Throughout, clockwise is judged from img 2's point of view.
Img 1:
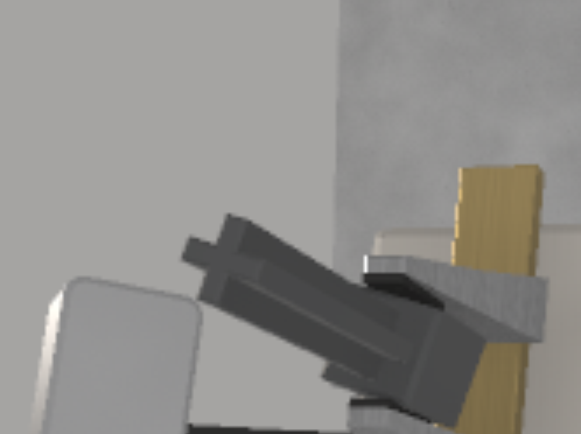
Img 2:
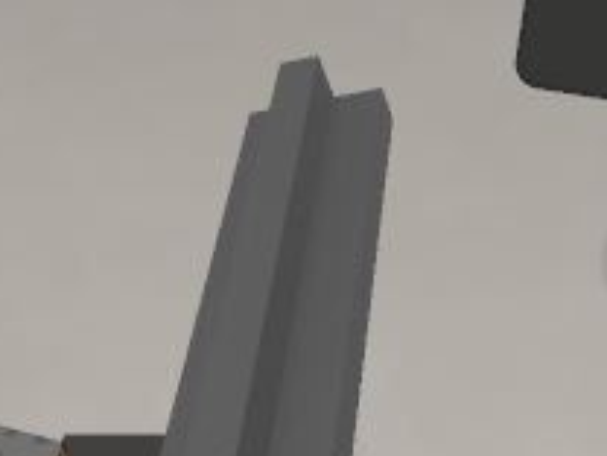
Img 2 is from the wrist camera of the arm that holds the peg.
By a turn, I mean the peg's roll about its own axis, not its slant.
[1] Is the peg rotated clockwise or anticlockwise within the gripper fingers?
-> anticlockwise
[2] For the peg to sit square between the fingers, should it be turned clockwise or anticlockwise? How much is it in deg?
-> clockwise, 16°
